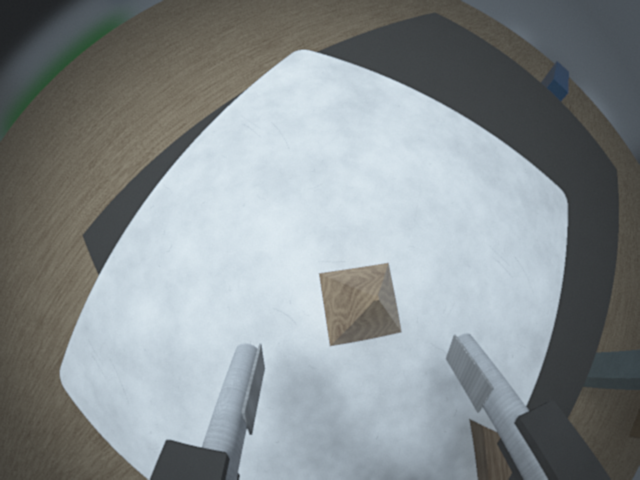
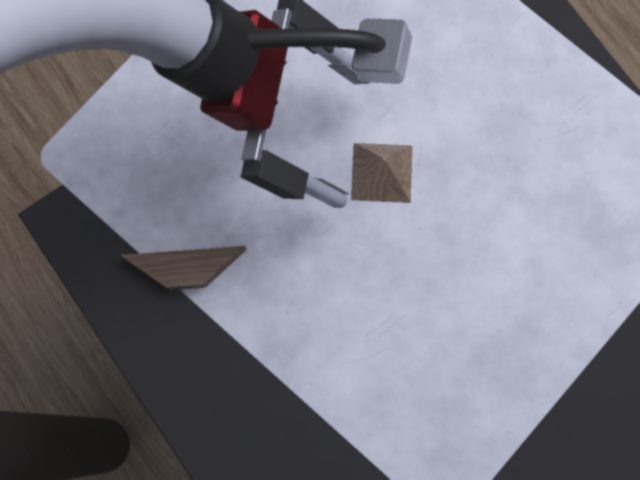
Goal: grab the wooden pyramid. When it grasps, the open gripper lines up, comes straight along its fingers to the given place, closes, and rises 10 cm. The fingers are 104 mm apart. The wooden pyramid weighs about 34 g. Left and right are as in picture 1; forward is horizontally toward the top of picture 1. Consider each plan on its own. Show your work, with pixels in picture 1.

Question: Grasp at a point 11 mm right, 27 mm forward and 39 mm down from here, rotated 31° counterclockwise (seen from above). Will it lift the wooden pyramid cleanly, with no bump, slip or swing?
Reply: Open fingertips: [301, 349] and [422, 270]
Their height above the table: 20 mm
Way in: clear.
The fingers overlap it by 18 mm from their tips.
They meet a corner or a slope.
That's too steep for friction to hold.
Answer: No.

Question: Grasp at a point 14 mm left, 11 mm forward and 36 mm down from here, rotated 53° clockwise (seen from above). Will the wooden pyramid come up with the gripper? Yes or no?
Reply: Open fingertips: [285, 272] and [377, 391]
Their height above the table: 24 mm
Way in: clear.
Between the pads: nothing. They close 7 mm short of it.
Answer: No
